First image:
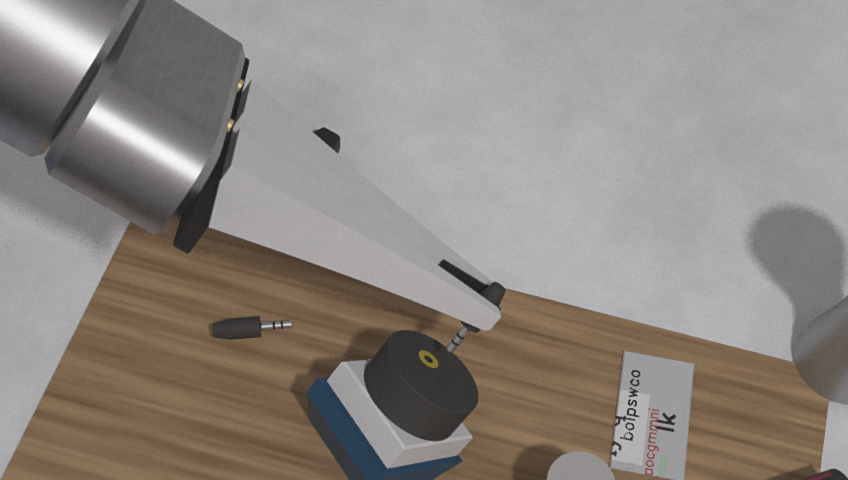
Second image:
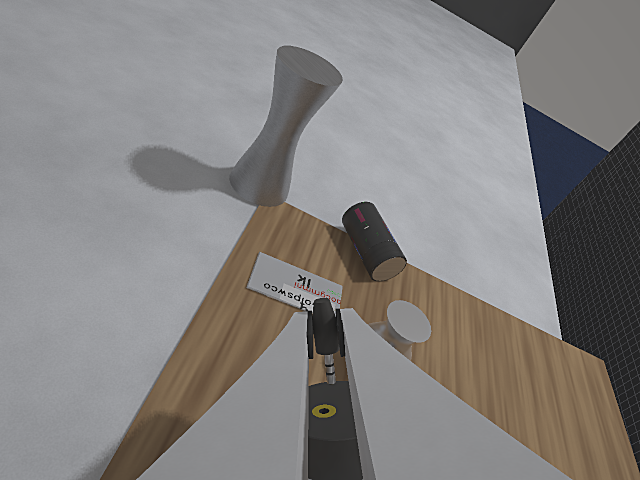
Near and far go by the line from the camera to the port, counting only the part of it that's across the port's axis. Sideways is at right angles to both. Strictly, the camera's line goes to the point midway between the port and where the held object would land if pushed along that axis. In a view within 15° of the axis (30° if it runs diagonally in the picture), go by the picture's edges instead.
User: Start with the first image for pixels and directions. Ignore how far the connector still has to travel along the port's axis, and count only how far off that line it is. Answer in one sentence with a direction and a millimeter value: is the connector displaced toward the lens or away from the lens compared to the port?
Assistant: It is displaced 2 mm toward the lens.
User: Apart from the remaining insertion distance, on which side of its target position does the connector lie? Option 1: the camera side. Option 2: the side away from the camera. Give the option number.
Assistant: 1
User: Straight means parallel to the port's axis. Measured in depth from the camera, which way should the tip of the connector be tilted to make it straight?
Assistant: Away from the camera
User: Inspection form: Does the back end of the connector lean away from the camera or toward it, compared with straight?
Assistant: The back end leans 3° away from the camera.
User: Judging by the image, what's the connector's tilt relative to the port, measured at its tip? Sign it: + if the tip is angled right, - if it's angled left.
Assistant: 2°
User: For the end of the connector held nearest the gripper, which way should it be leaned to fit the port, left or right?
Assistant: right
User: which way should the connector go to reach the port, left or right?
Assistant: left
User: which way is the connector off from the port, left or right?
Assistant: right
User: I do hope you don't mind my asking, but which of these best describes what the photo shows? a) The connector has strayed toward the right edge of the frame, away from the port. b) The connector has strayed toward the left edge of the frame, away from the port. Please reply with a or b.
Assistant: a
